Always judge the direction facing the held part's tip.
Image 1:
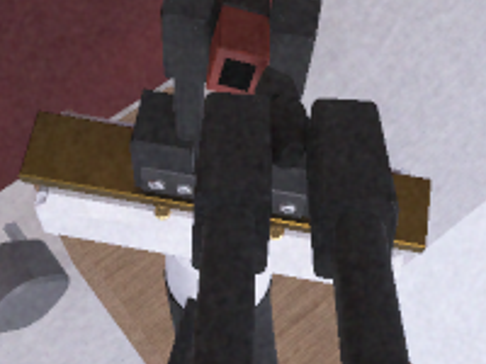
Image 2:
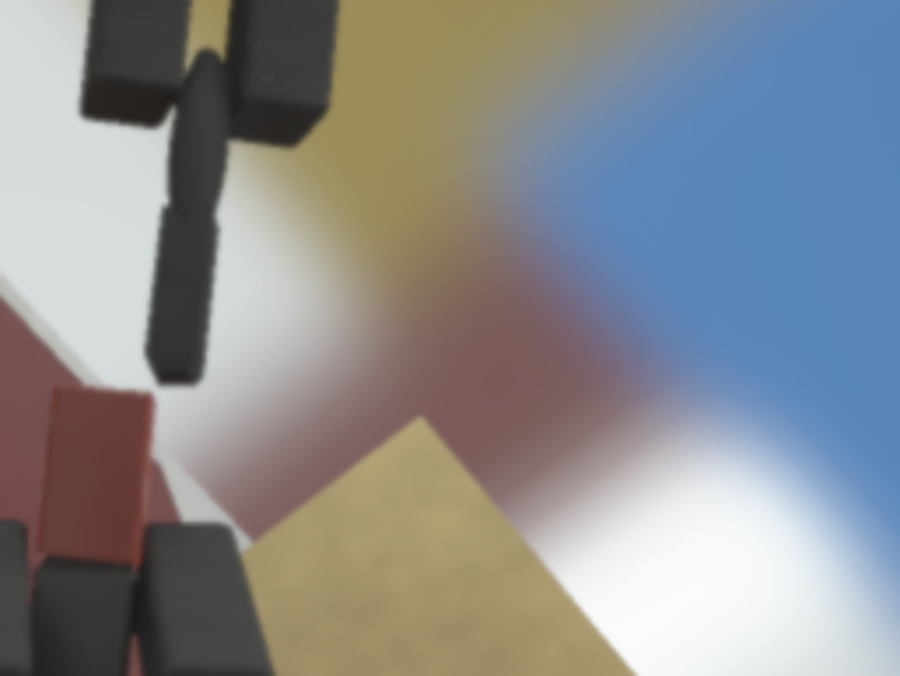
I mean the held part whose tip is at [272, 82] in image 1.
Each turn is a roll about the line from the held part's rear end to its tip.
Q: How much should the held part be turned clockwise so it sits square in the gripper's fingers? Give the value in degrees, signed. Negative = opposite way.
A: 23
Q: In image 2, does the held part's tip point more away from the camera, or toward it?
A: Toward
